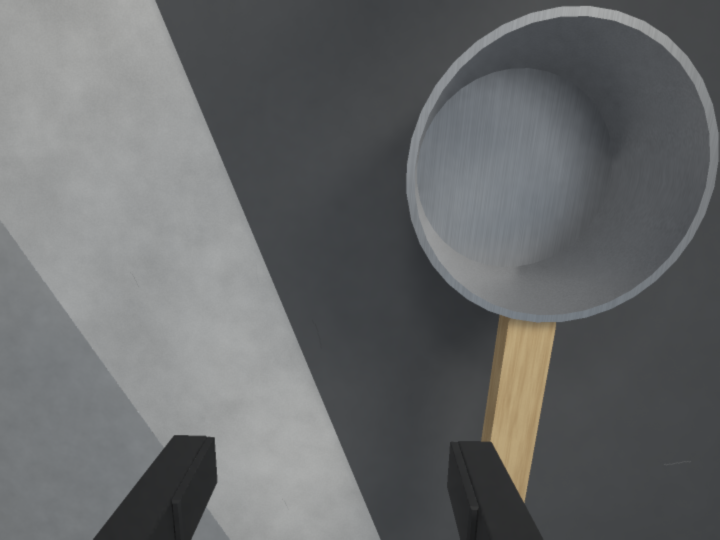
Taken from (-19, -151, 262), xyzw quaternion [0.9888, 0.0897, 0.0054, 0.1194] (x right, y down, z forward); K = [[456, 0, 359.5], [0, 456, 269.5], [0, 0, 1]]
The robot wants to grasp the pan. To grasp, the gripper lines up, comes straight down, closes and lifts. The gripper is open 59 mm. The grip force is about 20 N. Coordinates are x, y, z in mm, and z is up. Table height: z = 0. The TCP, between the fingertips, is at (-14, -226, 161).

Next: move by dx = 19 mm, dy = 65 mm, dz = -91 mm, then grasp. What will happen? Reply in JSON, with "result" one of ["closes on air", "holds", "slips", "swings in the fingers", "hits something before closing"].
{"result": "closes on air"}

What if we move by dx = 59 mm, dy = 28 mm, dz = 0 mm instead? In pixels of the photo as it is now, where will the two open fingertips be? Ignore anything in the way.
(469, 401) and (710, 406)

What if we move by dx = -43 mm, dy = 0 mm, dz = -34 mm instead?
(118, 371) and (299, 374)

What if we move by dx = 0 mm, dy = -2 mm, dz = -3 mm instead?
(219, 458) and (444, 463)

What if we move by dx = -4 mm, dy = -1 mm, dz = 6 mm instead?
(189, 474) and (434, 479)

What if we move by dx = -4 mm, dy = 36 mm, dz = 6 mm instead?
(209, 334) and (473, 339)

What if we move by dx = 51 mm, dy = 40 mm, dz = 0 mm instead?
(448, 349) and (697, 354)

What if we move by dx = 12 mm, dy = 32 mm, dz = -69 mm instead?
(312, 277) and (465, 280)
